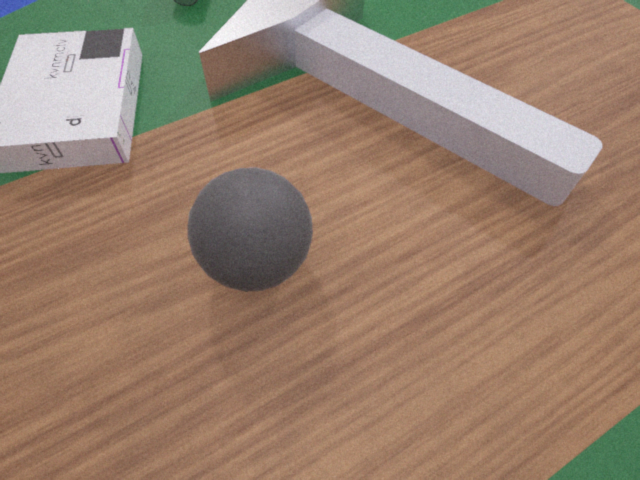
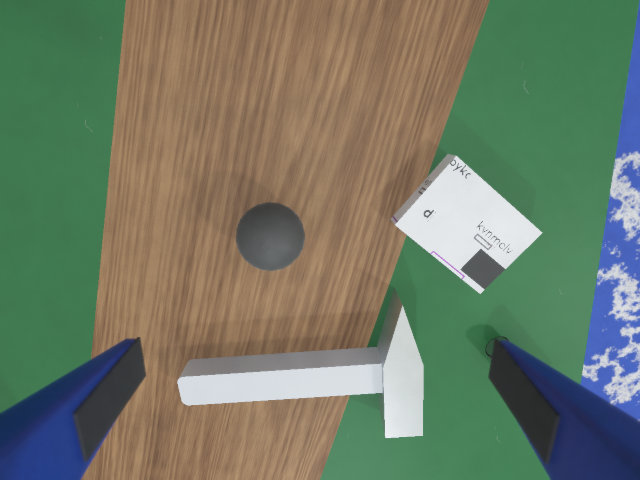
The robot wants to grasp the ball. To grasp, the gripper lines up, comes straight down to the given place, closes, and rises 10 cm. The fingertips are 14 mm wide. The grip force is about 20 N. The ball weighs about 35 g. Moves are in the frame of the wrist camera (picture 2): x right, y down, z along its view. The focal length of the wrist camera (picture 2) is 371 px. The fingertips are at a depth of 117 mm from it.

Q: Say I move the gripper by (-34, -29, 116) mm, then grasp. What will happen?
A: The fingers miss it, and close on air.

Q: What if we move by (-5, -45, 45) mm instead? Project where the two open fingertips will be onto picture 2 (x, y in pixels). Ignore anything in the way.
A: (180, 220) and (431, 222)

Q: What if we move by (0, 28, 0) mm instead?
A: (143, 445) and (491, 447)

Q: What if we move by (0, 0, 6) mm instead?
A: (152, 350) and (482, 352)

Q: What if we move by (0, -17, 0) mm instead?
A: (143, 301) and (491, 304)
